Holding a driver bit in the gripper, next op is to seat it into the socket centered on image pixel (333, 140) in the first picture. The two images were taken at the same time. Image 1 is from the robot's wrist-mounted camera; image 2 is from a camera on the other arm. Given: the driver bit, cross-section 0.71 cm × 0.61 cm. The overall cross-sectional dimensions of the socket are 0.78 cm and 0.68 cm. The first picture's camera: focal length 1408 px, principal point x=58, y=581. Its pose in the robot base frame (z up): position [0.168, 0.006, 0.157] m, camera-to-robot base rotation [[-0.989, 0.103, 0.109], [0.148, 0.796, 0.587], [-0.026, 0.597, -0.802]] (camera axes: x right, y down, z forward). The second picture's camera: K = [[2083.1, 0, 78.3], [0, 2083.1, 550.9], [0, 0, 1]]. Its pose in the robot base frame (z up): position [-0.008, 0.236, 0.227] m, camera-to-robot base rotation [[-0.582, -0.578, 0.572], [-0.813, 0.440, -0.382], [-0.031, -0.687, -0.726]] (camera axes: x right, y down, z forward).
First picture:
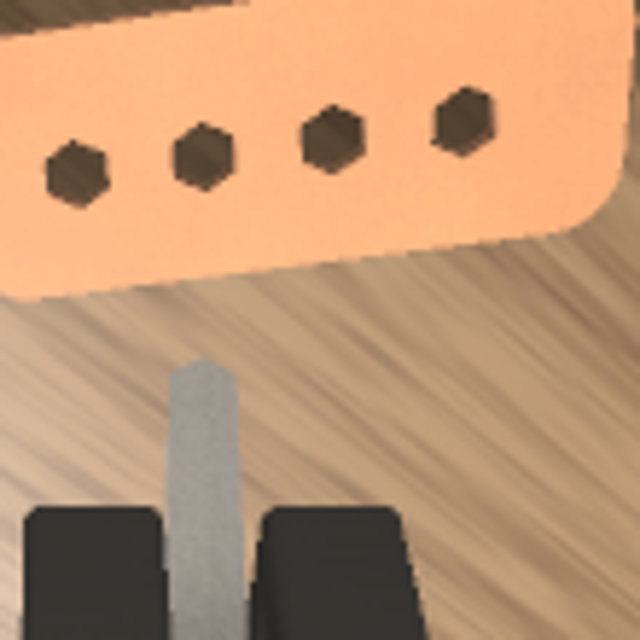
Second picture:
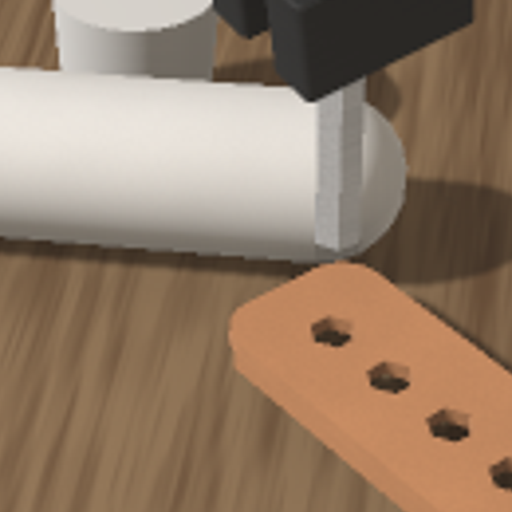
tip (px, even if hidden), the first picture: x=201, y=388
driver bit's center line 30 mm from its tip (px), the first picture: x=203, y=580
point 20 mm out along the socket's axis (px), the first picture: x=360, y=213
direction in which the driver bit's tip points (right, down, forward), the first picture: [0.08, -0.60, 0.79]
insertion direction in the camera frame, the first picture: [0.03, -0.60, 0.80]
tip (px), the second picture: x=337, y=238
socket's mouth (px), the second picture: x=450, y=424
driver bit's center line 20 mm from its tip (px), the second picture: x=340, y=118
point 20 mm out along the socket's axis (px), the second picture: x=464, y=324
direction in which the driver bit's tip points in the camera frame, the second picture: [0.06, 0.72, 0.70]
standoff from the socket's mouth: 30.5 mm
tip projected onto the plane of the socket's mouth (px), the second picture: x=325, y=395
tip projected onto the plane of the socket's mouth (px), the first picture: x=186, y=255
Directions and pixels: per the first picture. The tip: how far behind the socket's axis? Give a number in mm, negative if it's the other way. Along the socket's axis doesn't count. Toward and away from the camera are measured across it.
8.2
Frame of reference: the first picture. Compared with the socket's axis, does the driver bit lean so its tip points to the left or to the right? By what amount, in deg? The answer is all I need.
right, 3°
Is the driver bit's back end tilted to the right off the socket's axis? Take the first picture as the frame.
no
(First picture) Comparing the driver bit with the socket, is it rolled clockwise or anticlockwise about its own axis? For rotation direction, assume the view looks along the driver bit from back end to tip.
clockwise
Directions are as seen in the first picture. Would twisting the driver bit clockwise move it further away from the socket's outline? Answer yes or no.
Yes
